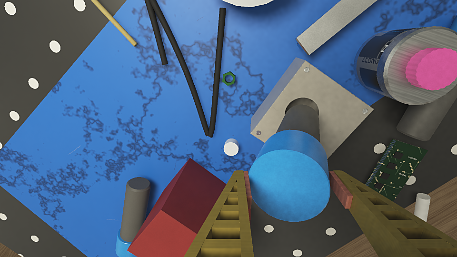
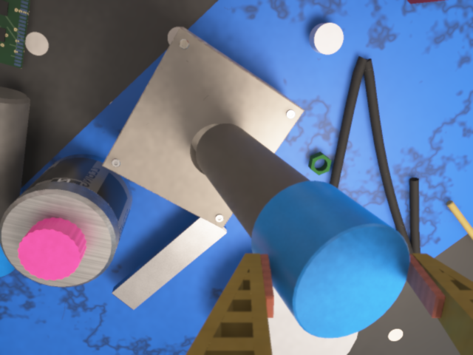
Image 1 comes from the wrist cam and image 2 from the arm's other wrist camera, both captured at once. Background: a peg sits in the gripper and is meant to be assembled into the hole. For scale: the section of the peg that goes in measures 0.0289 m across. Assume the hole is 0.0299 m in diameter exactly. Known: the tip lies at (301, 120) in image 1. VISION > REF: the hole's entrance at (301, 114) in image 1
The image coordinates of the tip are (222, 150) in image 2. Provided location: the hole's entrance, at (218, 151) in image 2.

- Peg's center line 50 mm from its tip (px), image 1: (296, 139)
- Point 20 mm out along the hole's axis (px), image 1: (306, 121)
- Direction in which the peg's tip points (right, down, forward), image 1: [0.33, -0.28, 0.90]
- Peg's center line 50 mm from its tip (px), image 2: (261, 190)
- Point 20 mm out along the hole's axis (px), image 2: (220, 163)
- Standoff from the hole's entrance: 8.9 mm
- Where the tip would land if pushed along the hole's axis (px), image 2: (221, 145)
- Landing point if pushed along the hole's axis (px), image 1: (299, 117)
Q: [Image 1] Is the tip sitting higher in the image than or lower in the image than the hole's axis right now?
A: Lower
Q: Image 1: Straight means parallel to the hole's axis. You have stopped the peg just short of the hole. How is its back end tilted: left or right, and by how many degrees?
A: Left, 14°
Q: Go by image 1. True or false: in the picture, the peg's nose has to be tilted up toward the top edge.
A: True
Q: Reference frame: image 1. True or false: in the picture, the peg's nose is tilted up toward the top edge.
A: False
